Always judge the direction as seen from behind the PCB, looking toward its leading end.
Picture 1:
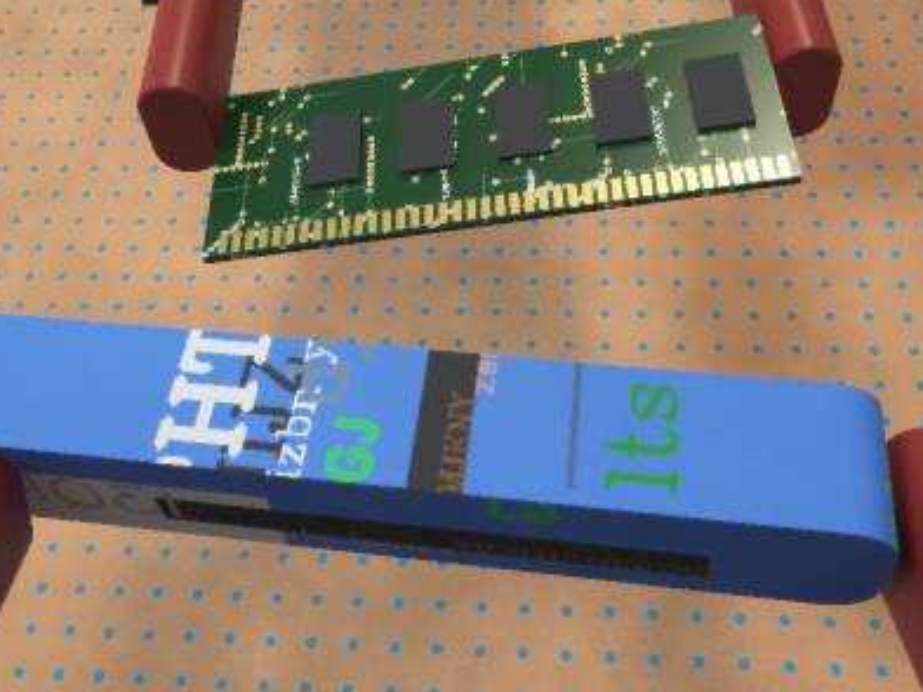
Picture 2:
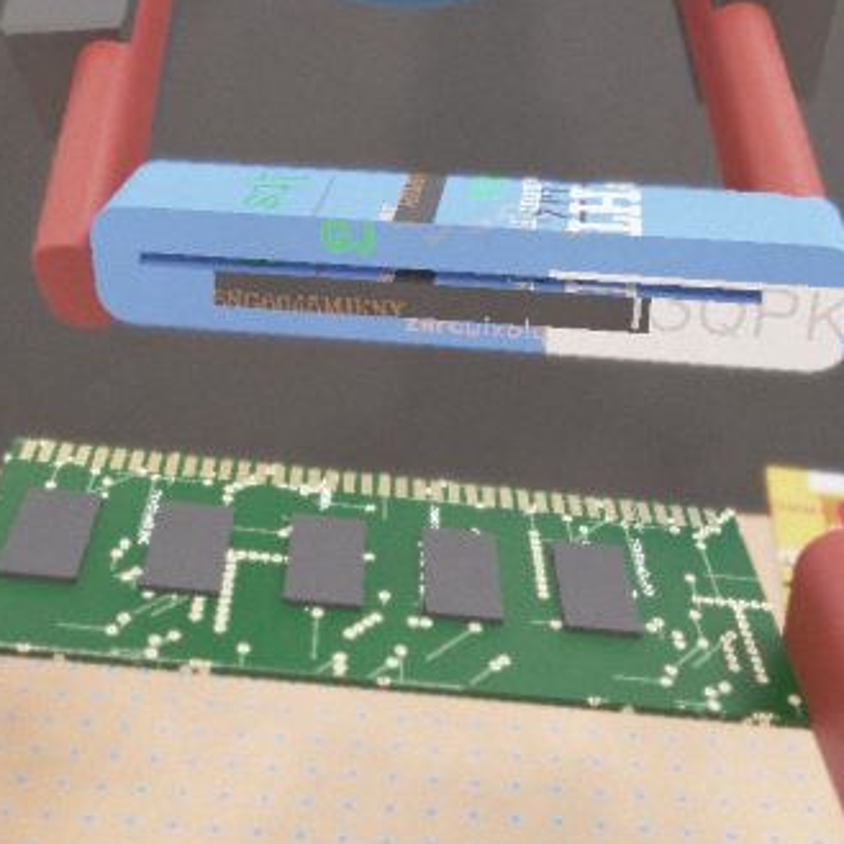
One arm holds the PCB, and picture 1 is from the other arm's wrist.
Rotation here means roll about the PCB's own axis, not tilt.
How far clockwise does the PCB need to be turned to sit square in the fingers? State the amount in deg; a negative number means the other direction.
-8
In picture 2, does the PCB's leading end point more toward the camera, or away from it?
Away
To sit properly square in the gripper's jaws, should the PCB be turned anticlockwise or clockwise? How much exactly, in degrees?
8° anticlockwise
